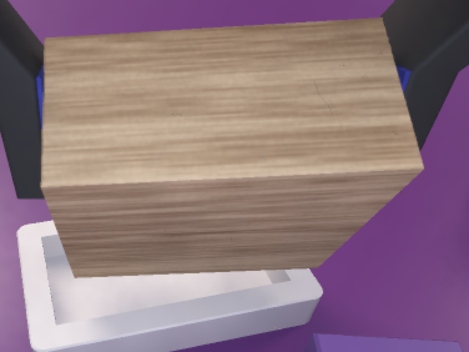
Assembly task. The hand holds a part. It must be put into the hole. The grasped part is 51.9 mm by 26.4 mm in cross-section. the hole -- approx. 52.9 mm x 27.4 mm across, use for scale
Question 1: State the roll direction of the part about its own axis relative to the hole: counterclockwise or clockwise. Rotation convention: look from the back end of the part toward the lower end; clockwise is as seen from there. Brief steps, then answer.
Across its lower end, its midline runs from (74, 223) to (306, 212)
Matched to the hole, that would run from (76, 244) to (300, 192)
So it's rolled about 12° clockwise
Answer: clockwise
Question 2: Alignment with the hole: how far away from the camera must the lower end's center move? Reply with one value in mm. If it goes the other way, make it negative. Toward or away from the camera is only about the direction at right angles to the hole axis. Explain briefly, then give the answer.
Lower end at (189, 218), hole at (159, 257)
Gap along the axis ≈ 9.3 mm
Pushed straight in, it lands at (185, 247)
Its miss has a component of 12.4 px away from the camera
Scale that way ≈ 3.01 px/mm
Offset = 12.4 / 3.01 = 4.1 mm
Answer: -4.1
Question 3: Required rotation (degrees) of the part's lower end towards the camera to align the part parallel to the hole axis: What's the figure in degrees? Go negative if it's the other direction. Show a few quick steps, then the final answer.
If it were straight, the part would be seen about 49° from end-on
It's seen about 27° from end-on
Its back end leans 49 - 27 = 22° towards the camera, so its lower end points away from the camera
Answer: 22
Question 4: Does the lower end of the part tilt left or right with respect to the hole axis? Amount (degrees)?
left, 2°
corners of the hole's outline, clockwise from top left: (40, 237), (242, 203), (291, 280), (56, 325)
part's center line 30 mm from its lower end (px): (210, 137)
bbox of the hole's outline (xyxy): [40, 203, 291, 325]
